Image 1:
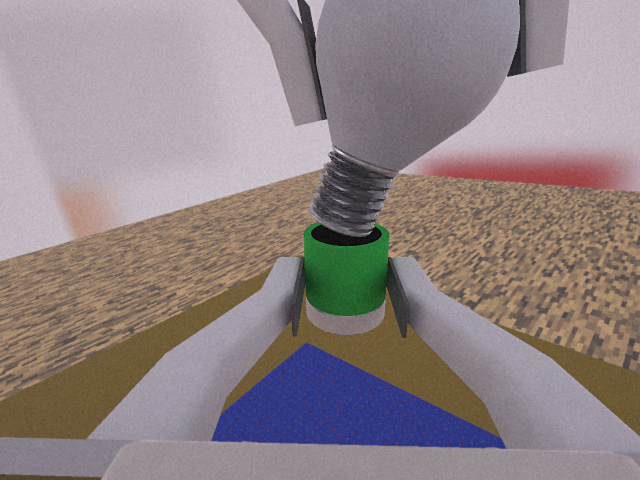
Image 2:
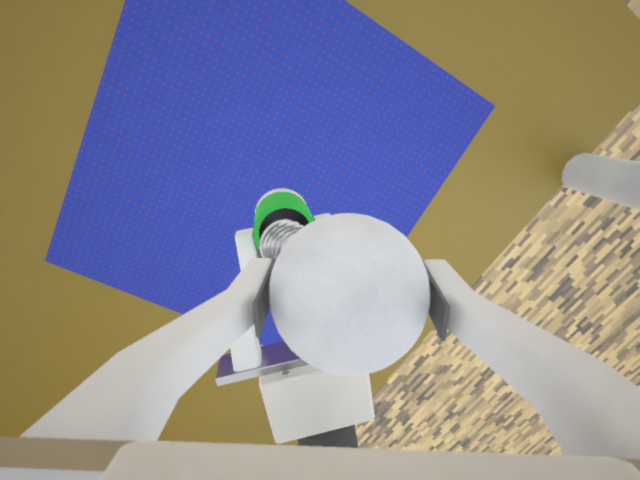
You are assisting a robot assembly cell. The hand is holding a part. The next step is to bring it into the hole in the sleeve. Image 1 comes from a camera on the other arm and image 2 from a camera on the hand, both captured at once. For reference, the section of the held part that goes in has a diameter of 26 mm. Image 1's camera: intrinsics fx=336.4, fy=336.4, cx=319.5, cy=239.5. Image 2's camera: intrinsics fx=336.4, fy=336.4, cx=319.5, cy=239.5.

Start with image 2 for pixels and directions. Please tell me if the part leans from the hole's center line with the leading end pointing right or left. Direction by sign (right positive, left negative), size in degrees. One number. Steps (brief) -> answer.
Leading end at (282, 242)
50 mm back along its center line: (334, 281)
If it were straight, that would be at (288, 289)
The difference has a component of 46.7 px right
At about 2.62 px/mm, that's 46.7 / 2.62 = 17.8 mm
Its back end leans asin(17.8 / 50) = 21° that way, so its leading end points left
=> -21
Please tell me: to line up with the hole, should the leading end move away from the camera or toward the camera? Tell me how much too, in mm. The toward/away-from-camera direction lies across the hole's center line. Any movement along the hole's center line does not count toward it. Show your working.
Image 2: leading end at (282, 242), hole at (285, 233)
Image 1: leading end at (339, 220), hole at (346, 232)
Let g be the gap along the axis, d the offset away from image 2's camera, and s the offset to the right in image 2
s ≈ -2.4 mm
In image 2 it looks 4.3 mm out along the axis: 0.33 g + 0.94 d + 0.02 s = 4.3
In image 1 it looks 4.3 mm out along the axis: 0.94 g - 0.35 d = 4.3
Solving: g = 5.6 mm, d = 2.7 mm
=> toward, 2.7 mm
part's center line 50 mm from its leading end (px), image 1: (396, 82)
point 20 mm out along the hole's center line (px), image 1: (346, 181)
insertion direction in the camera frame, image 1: [0.02, 0.93, 0.37]
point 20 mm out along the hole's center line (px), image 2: (288, 247)
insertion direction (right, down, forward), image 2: [-0.15, -0.34, 0.93]
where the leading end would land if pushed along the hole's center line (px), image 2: (281, 238)
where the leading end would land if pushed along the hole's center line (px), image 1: (339, 234)
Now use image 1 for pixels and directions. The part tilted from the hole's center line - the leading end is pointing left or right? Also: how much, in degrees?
left, 21 degrees
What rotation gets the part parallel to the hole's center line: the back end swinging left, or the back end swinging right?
left
